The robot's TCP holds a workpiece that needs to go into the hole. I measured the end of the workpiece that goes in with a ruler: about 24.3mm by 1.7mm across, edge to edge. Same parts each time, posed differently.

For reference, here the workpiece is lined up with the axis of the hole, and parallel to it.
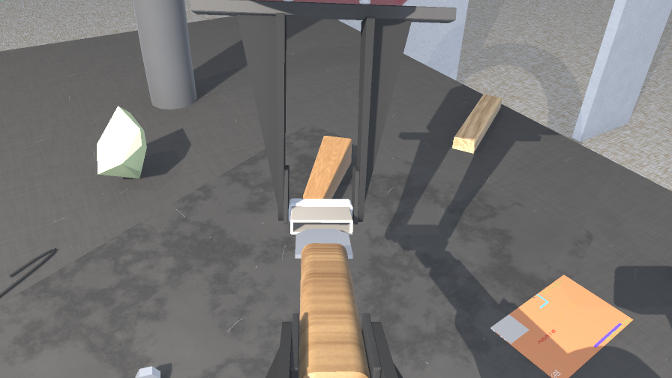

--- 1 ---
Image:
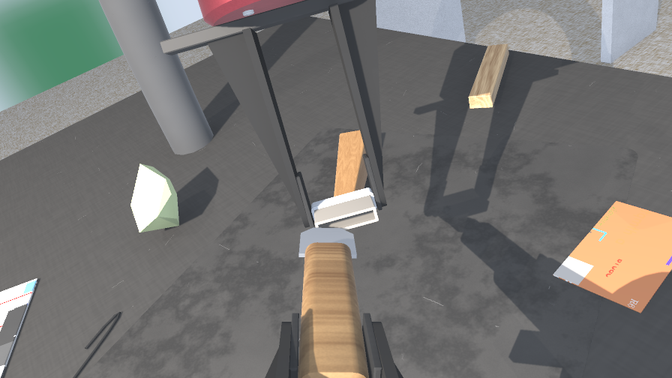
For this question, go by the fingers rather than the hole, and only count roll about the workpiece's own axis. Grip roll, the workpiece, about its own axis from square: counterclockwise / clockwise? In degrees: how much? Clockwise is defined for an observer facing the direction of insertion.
0°
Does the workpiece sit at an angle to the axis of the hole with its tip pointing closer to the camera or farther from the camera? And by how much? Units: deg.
1° closer
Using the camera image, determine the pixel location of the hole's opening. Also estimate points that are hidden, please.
(346, 222)

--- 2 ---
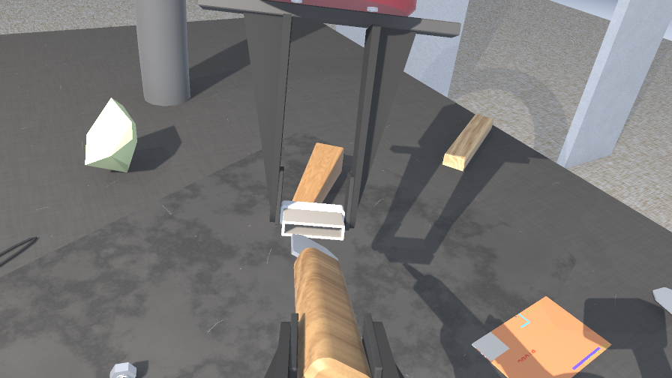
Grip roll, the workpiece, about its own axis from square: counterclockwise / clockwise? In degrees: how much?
30° clockwise
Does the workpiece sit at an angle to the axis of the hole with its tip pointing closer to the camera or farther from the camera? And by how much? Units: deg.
3° farther
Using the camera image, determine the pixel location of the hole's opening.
(313, 230)
